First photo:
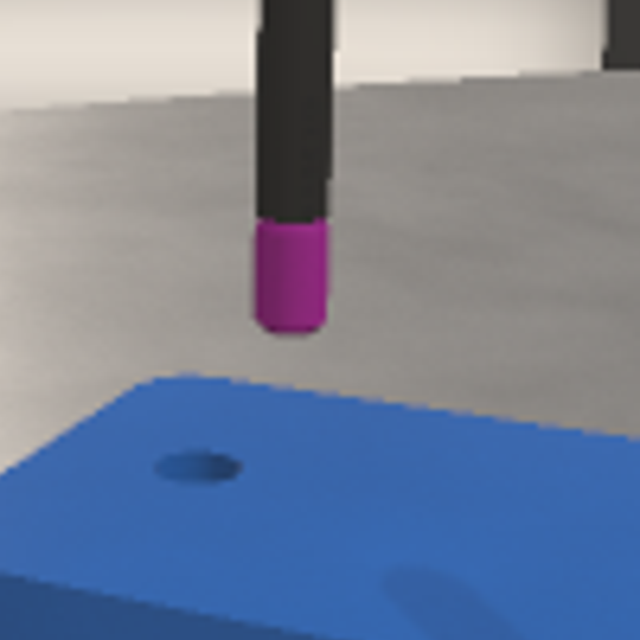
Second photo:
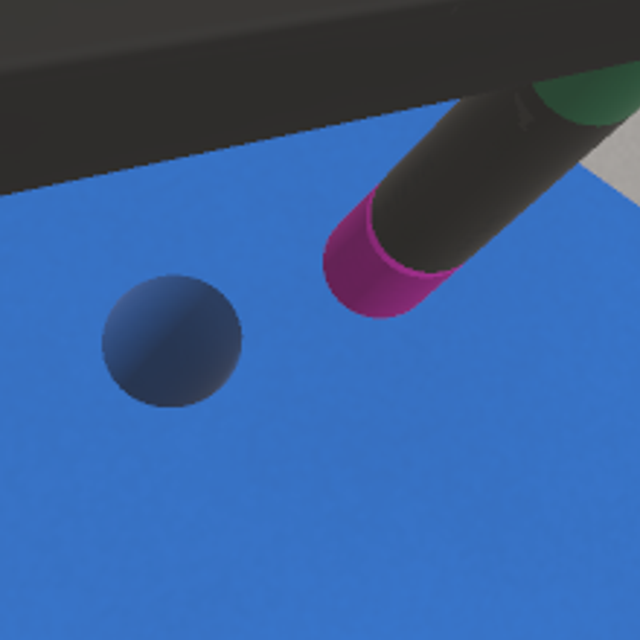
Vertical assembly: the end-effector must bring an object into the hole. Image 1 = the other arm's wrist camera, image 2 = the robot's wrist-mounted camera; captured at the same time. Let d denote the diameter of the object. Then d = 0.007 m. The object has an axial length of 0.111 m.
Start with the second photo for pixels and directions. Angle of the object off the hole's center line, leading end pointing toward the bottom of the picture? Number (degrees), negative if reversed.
0

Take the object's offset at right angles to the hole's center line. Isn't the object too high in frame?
Yes
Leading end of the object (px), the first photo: [289, 328]
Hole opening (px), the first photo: [197, 467]
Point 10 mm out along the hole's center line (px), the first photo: [198, 367]
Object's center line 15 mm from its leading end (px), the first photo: [293, 173]
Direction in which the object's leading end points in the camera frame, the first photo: [-0.02, 0.95, 0.31]
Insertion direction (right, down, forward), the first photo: [-0.02, 0.95, 0.31]
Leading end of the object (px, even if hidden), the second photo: [375, 267]
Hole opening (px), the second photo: [173, 340]
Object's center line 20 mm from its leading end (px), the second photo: [478, 168]
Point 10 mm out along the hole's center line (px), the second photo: [212, 298]
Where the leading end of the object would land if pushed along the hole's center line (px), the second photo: [317, 322]
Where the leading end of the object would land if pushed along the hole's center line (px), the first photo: [287, 457]

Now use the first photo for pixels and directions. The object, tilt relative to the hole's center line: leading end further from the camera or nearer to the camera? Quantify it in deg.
0 degrees
